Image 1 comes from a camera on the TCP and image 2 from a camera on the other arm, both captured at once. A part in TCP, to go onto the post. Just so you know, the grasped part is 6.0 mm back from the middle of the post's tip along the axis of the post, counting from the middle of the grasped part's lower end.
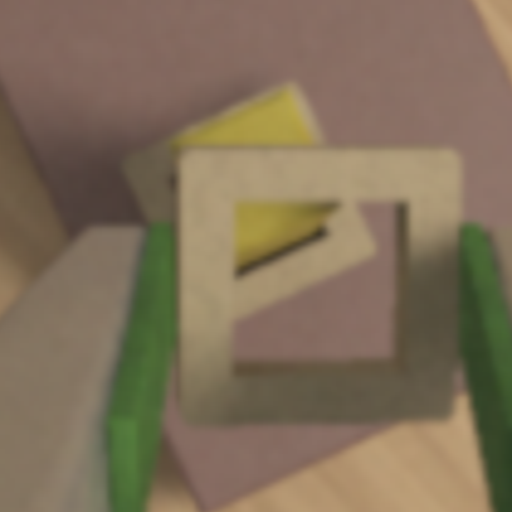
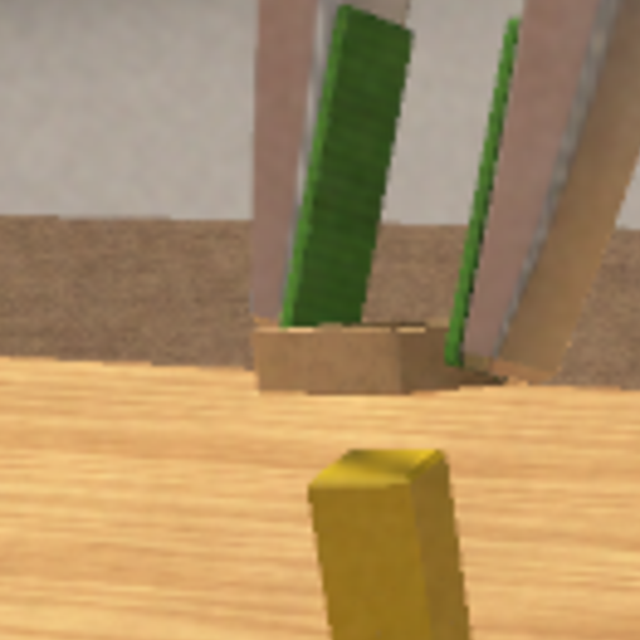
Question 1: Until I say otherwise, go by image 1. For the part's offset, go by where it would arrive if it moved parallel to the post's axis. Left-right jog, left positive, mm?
4.9 mm

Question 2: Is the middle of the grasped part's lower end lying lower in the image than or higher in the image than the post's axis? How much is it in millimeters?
lower, 10.1 mm

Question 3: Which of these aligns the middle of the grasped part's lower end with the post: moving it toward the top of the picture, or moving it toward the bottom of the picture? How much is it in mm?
up, 10.1 mm

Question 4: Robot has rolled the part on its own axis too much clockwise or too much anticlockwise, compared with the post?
clockwise

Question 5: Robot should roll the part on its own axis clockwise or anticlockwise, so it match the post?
anticlockwise

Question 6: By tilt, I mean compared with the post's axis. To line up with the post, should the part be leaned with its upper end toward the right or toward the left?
Its upper end should be leaned toward the left.

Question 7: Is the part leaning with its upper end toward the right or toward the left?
Its upper end is leaning toward the right.

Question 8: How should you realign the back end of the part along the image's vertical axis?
Tilt it up

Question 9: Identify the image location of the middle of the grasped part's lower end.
[310, 276]

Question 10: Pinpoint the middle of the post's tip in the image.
[256, 172]

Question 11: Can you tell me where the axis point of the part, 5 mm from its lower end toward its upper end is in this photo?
[317, 284]

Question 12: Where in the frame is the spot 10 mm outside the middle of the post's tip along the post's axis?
[258, 164]

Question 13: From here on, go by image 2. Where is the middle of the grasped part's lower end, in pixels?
[401, 387]

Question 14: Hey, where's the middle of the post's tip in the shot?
[376, 462]

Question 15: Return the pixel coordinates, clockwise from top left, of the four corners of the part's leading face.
[252, 393], [405, 378], [549, 380], [398, 396]

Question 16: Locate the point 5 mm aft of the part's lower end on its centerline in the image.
[398, 343]

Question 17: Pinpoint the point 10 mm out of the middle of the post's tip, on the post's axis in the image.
[363, 377]

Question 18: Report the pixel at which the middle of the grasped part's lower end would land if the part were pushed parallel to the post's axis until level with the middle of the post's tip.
[408, 436]

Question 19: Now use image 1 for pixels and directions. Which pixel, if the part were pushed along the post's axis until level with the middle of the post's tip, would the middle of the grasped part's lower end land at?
[307, 277]
